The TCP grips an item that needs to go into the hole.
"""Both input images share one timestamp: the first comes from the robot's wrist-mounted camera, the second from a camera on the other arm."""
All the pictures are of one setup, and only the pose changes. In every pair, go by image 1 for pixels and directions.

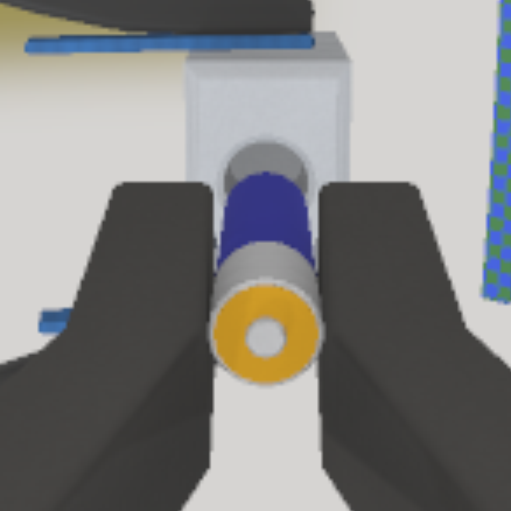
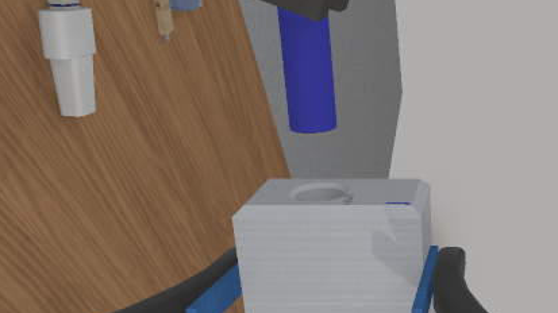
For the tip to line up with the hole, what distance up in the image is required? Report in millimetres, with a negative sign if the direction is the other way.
0
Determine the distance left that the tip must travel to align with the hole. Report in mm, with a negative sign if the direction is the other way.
0
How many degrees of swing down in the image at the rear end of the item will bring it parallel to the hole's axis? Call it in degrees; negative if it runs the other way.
0
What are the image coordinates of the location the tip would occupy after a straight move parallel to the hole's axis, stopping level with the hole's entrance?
(266, 184)

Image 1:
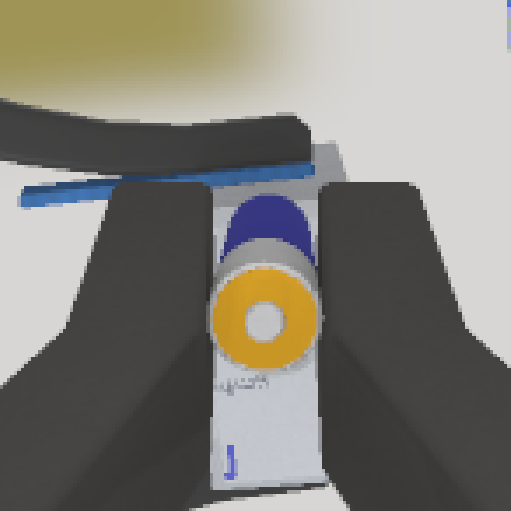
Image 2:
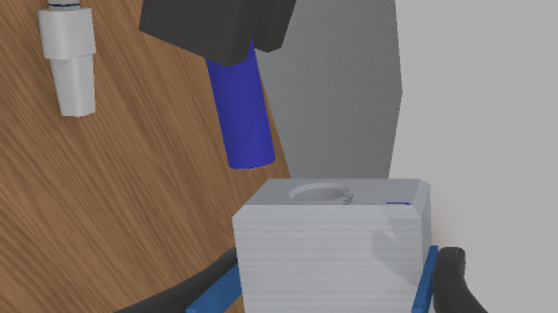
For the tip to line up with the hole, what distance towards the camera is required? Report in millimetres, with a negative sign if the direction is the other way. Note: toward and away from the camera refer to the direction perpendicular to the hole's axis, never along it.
-15
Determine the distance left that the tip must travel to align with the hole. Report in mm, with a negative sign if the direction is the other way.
-1
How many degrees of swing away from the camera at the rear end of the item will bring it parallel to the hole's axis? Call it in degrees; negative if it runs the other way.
+4
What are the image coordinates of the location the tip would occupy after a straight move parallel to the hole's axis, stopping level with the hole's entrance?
(269, 221)
